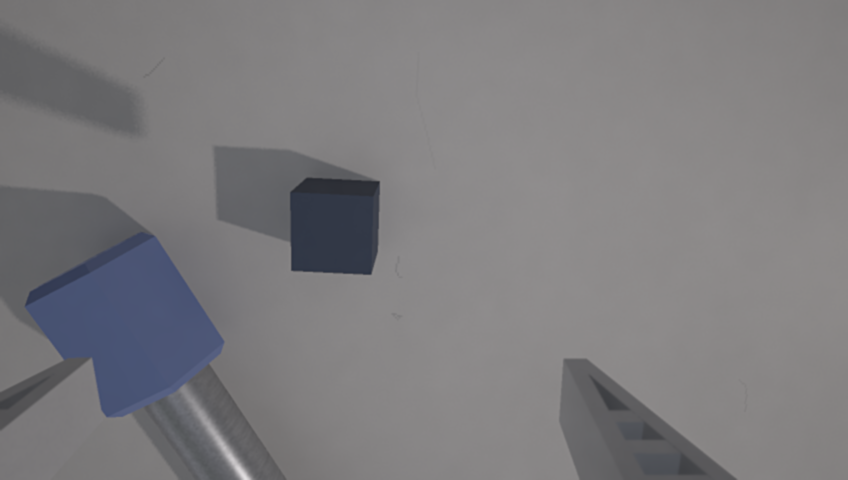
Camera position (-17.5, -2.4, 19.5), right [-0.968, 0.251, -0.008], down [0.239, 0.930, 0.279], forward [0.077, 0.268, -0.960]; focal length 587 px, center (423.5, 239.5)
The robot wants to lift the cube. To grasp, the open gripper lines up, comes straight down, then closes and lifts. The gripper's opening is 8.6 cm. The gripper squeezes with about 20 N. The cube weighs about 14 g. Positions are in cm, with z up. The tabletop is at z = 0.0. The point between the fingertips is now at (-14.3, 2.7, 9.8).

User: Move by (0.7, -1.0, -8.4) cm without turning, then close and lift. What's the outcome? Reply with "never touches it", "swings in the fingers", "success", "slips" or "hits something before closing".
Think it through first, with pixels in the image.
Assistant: Open fingertips: (206, 230) and (475, 230)
Their height above the table: 1.4 cm
Way in: clear.
The fingers overlap it by 1.0 cm from their tips.
Width at the pads: 2.4 cm
Once gripped, the pads press on it head-on.
Weight: about 14 g
Center of mass: (337, 224), 0.2 cm horizontally from the middle of where it's gripped
The pads can hold that.
Answer: success

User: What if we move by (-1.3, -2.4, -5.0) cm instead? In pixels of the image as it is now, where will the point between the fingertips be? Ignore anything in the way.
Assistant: (382, 192)

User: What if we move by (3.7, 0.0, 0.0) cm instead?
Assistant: (141, 432)

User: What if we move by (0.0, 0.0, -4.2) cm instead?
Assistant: (355, 303)
